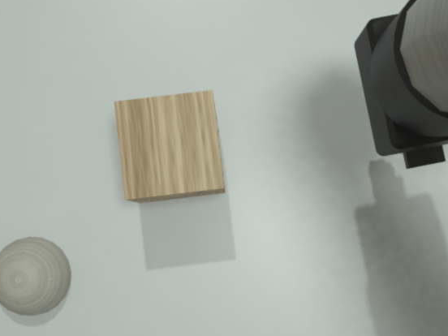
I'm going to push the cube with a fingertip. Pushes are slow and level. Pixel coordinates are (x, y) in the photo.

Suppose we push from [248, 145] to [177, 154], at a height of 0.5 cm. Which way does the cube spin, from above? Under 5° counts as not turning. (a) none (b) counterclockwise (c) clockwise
a
